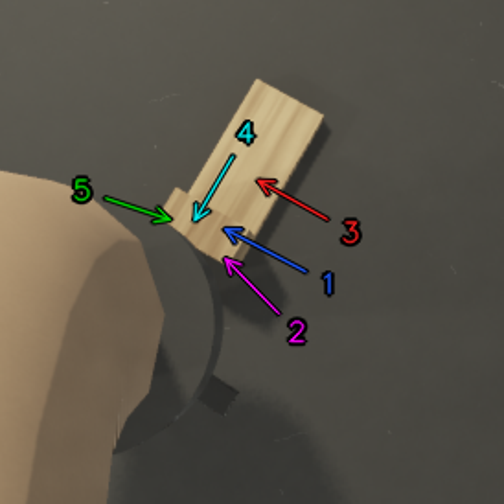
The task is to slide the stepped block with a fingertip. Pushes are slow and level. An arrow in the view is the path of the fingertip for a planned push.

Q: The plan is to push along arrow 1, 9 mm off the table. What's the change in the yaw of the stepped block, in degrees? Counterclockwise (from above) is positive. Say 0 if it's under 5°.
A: -28
